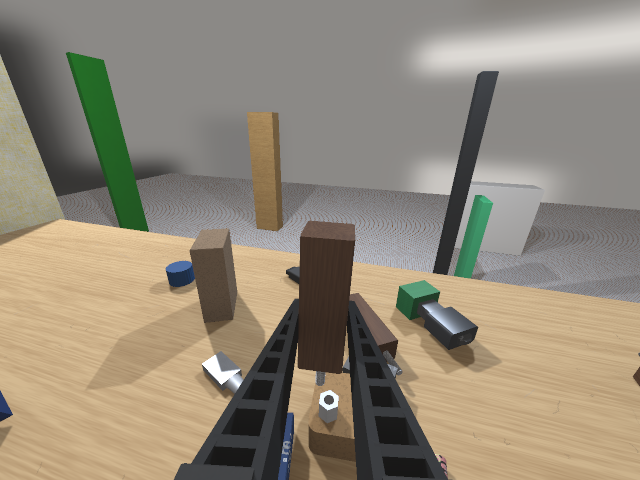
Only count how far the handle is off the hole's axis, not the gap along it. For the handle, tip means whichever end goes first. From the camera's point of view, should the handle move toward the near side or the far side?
Toward the far side.
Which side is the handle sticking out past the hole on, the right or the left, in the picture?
left
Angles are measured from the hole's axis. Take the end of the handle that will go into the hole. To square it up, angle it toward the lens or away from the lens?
Away from the lens
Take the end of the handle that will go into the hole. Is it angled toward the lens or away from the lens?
Toward the lens
